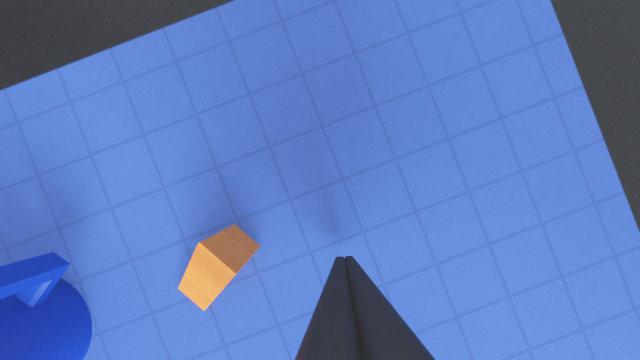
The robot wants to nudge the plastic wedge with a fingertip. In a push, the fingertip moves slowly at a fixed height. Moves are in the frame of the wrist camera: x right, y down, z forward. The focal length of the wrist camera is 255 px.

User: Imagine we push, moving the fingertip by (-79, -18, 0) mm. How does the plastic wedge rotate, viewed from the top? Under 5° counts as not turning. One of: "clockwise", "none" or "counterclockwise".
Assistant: counterclockwise
